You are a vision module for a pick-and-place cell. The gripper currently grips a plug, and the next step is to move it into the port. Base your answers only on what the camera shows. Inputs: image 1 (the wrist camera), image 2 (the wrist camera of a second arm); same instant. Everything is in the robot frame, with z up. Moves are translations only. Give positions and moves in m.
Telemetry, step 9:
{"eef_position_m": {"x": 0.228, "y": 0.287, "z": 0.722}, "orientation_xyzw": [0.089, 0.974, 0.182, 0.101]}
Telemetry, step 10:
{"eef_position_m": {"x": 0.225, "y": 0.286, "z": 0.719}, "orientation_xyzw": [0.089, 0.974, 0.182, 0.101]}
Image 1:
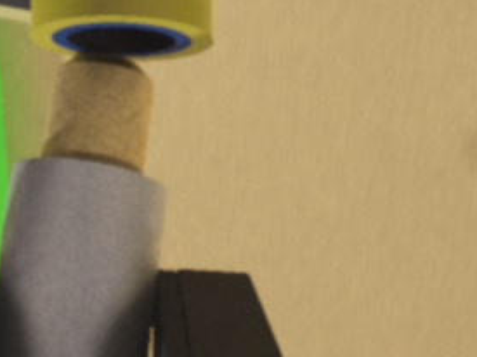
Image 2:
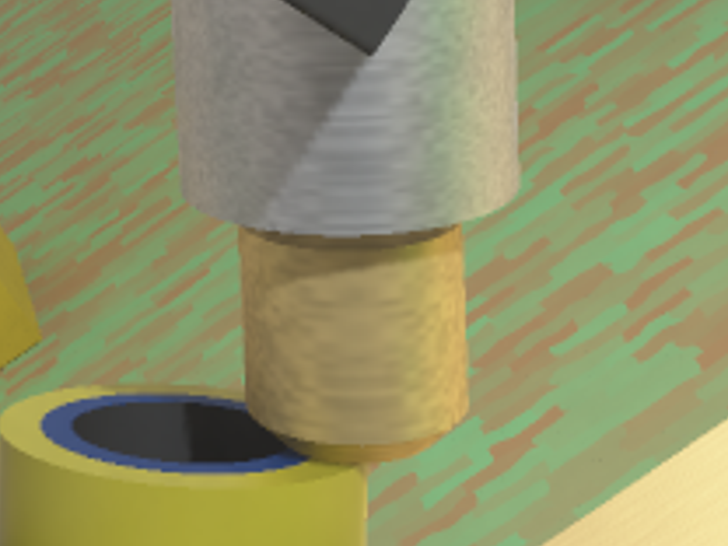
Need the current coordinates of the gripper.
{"x": 0.225, "y": 0.286, "z": 0.719}
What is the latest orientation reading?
[0.089, 0.974, 0.182, 0.101]
